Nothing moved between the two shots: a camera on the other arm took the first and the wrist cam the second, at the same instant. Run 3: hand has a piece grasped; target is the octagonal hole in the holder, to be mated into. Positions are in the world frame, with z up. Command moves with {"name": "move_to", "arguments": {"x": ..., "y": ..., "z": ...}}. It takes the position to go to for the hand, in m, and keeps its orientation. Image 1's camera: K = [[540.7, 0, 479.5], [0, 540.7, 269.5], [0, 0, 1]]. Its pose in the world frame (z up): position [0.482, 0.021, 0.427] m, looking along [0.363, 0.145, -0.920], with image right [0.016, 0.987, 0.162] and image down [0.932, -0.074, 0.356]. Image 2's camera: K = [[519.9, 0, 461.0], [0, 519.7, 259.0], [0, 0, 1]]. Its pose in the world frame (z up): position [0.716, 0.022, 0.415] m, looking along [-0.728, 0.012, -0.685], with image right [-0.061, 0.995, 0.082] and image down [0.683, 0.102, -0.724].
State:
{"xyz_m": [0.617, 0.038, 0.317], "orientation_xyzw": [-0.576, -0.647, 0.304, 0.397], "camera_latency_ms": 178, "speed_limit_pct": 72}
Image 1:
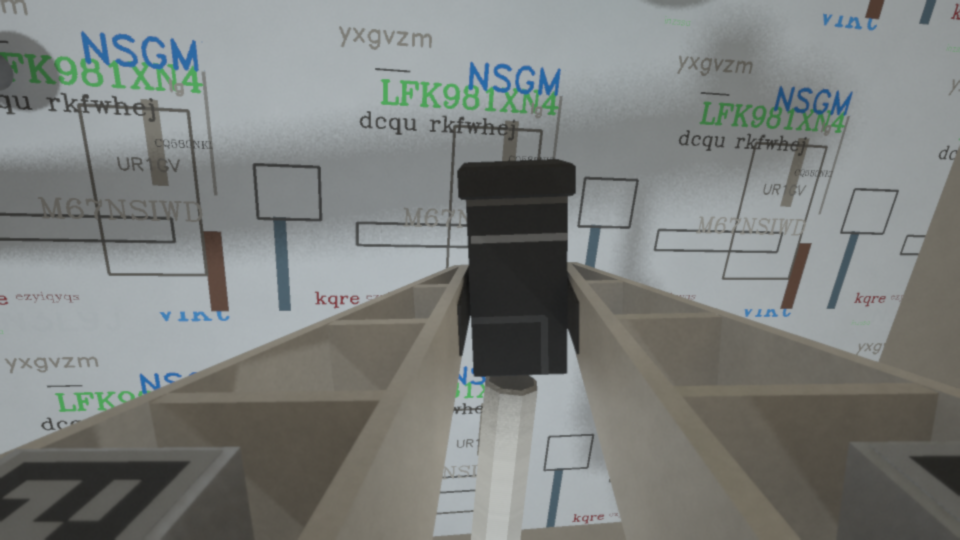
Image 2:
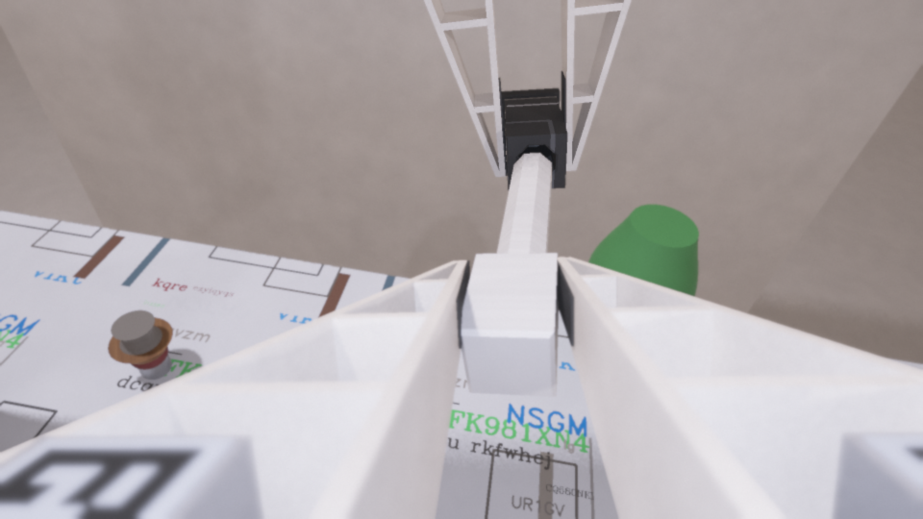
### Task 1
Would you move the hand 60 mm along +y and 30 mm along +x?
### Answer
{"name": "move_to", "arguments": {"x": 0.647, "y": 0.098, "z": 0.317}}
